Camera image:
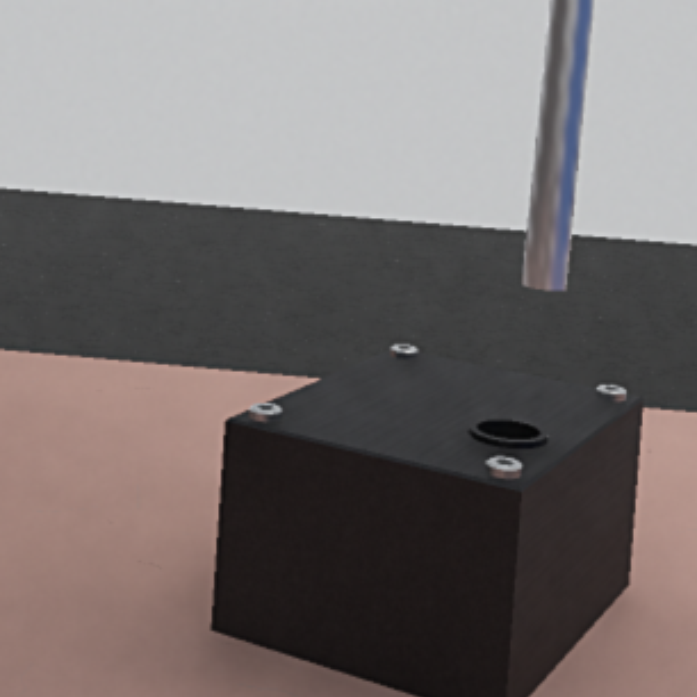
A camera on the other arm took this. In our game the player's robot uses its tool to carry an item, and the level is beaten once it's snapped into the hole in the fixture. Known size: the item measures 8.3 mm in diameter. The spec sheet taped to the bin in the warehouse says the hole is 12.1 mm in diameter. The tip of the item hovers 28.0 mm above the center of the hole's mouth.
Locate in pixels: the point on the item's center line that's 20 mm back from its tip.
x=554, y=179

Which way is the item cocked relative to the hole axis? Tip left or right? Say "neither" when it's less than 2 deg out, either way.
neither

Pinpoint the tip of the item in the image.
x=543, y=286

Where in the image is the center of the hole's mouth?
x=508, y=429

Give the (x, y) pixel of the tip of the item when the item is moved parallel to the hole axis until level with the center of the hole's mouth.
x=532, y=435

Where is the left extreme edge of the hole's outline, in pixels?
x=476, y=426

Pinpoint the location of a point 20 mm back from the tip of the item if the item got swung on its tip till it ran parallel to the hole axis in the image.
x=551, y=179

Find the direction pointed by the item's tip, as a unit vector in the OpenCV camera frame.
[-0.10, 1.00, 0.00]
